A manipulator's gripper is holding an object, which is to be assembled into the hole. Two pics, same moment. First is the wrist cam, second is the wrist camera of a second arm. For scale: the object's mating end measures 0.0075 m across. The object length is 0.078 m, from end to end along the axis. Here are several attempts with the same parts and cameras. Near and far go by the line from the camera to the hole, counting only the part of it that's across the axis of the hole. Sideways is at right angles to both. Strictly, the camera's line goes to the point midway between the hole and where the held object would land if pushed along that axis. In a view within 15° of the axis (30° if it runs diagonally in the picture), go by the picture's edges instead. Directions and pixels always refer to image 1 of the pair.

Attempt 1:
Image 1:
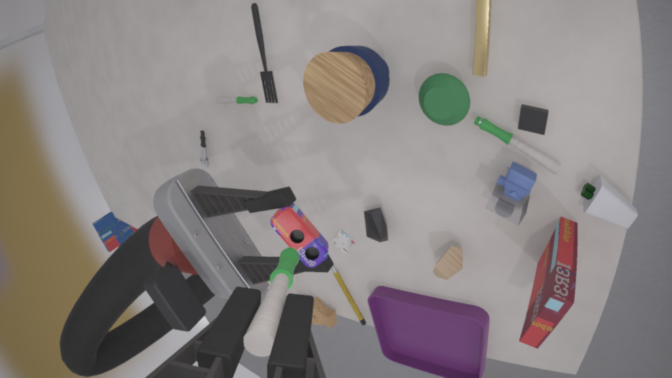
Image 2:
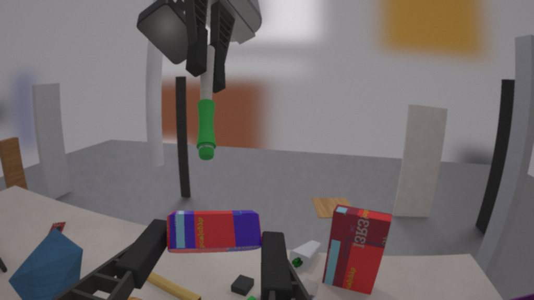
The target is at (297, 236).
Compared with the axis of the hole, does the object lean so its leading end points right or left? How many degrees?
0°
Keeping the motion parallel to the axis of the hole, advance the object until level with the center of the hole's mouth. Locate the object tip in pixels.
(297, 236)

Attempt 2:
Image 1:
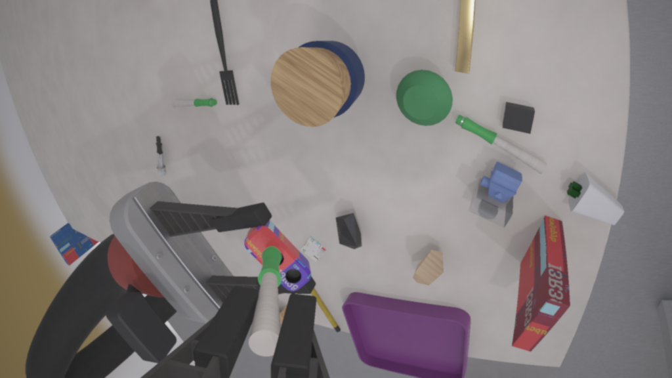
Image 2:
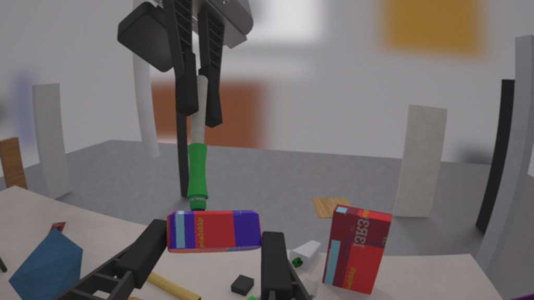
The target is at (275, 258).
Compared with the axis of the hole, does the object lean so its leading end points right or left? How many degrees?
1° left
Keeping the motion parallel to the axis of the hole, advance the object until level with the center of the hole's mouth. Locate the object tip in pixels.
(272, 250)
